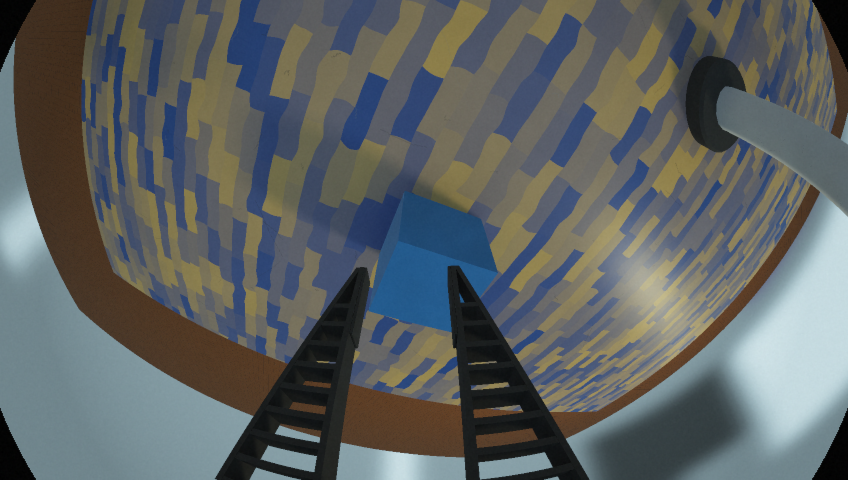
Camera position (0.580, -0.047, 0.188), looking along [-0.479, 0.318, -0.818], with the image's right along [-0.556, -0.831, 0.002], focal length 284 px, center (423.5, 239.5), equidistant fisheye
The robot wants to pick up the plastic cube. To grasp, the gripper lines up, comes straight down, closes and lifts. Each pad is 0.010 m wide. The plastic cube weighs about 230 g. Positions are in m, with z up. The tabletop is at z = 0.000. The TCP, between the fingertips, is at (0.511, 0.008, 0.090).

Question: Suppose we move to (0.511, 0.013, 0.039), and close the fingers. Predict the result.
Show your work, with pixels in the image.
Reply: Open fingertips: (375, 221) and (434, 220)
Their height above the table: 0.039 m
Way in: clear.
The fingers overlap it by 0.025 m from their tips.
They only catch its edge, so the first finger pushes it aside.
Answer: A finger catches its edge, and pushes it aside.
